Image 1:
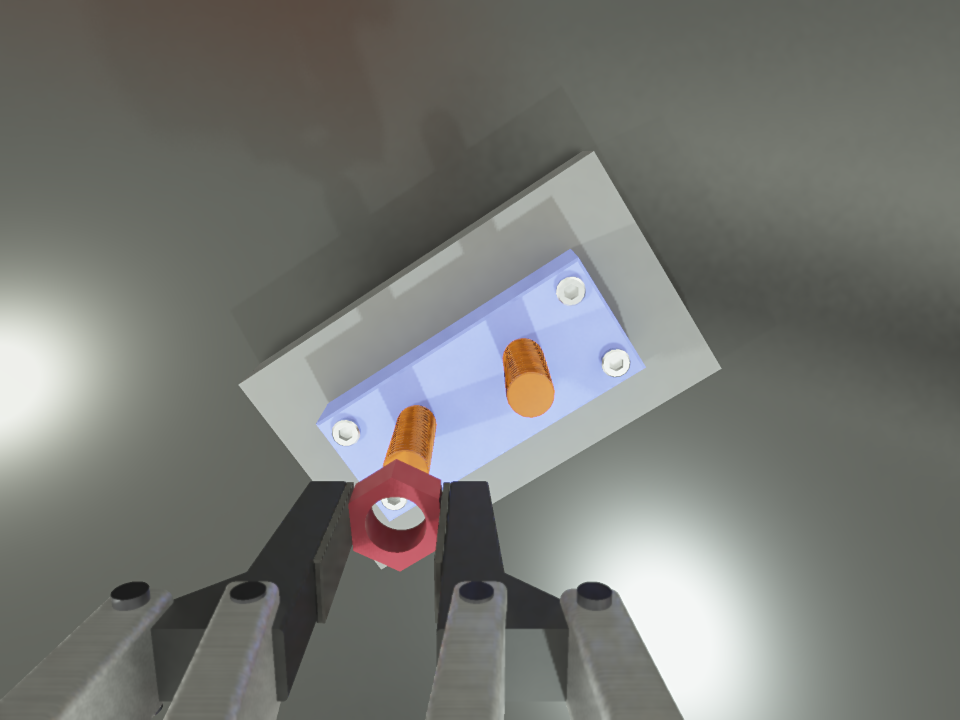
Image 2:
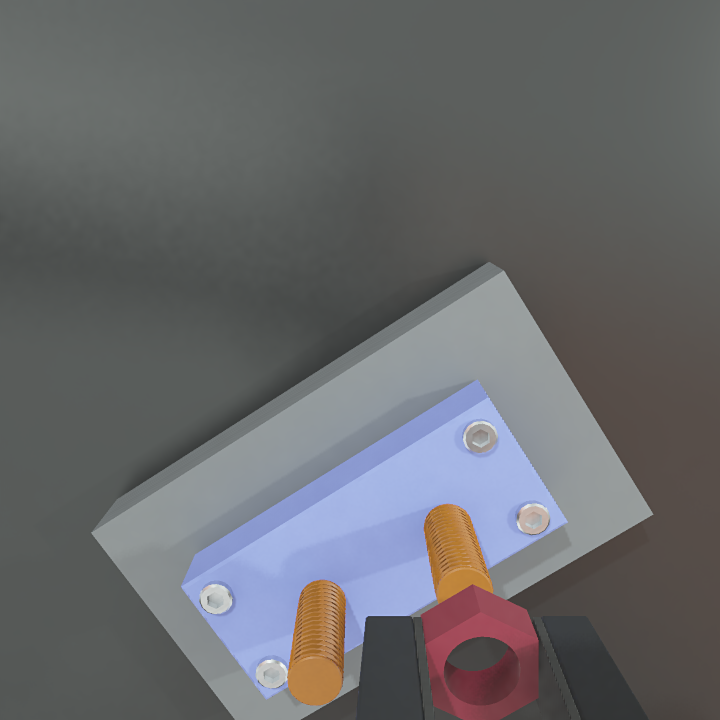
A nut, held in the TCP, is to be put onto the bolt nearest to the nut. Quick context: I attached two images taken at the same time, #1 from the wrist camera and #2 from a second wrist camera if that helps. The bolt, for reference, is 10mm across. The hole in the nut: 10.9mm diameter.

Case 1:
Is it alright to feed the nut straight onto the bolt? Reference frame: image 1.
Yes. It's lined up and straight, so guide it straight on.
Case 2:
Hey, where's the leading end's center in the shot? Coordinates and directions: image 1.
x=400, y=503
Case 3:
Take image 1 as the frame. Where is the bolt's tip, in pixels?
x=405, y=472
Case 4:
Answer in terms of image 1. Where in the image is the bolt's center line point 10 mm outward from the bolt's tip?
x=400, y=493
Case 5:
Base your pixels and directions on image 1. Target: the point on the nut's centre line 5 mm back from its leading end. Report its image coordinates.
x=397, y=516
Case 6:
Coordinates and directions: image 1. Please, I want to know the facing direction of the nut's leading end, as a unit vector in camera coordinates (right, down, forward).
[0.00, -0.27, 0.96]
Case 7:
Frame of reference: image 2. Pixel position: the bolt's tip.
x=464, y=594
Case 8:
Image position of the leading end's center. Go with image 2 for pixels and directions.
x=473, y=638
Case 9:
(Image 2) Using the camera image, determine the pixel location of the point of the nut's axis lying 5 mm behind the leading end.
x=478, y=657
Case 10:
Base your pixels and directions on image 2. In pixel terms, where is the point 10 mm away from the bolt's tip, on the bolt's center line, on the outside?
x=472, y=625
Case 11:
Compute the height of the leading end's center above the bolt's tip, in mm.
14.1 mm
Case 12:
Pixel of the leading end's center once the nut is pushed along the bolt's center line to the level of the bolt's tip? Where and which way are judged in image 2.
x=462, y=593
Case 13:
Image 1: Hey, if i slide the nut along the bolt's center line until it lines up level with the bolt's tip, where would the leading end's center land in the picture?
x=407, y=472
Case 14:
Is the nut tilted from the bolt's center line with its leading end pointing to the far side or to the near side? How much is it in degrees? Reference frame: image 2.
0 deg
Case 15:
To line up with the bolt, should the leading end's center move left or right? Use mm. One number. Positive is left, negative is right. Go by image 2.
-0.4
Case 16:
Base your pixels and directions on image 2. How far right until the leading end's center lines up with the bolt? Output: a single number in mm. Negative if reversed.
0.4
